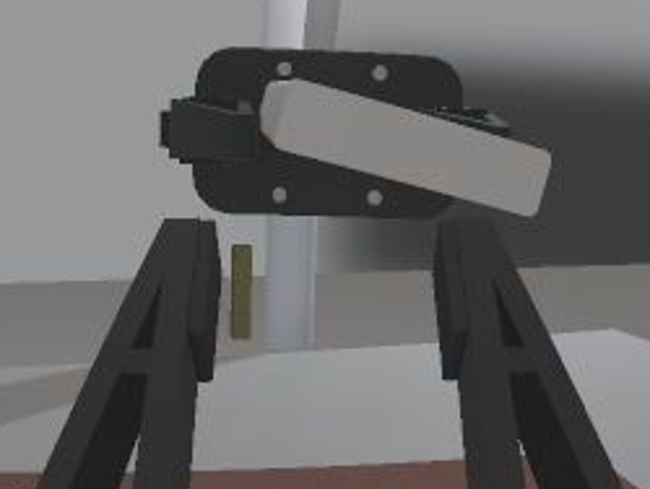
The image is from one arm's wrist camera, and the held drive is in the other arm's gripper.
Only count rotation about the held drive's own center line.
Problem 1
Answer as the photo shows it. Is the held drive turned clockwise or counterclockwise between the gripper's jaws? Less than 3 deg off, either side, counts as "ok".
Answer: clockwise
